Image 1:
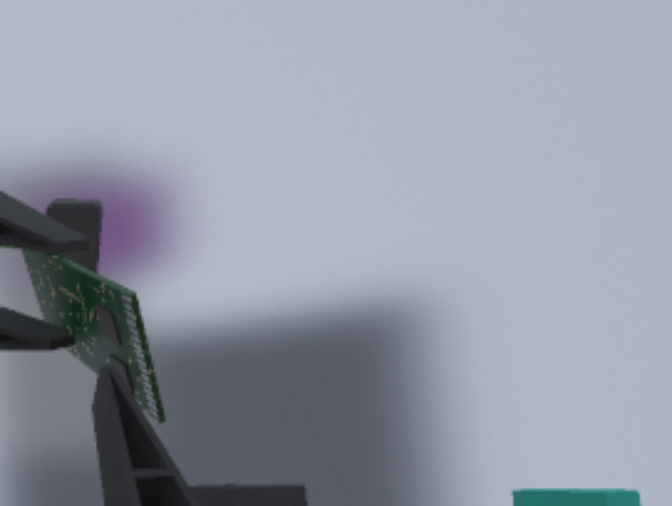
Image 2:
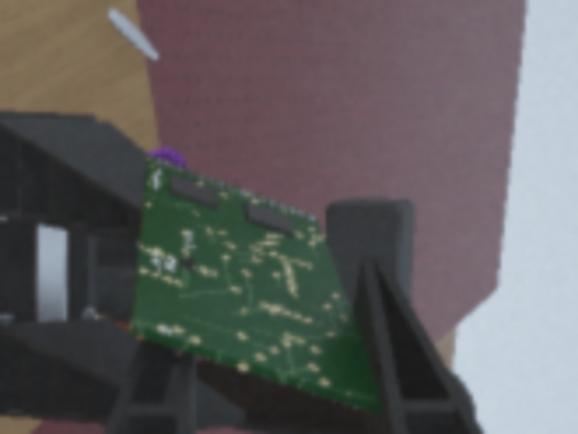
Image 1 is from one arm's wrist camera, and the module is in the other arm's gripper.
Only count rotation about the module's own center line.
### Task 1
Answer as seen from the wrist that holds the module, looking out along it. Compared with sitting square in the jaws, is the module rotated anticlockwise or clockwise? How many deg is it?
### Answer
Clockwise, 23 degrees
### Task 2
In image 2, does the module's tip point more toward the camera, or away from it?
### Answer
Away
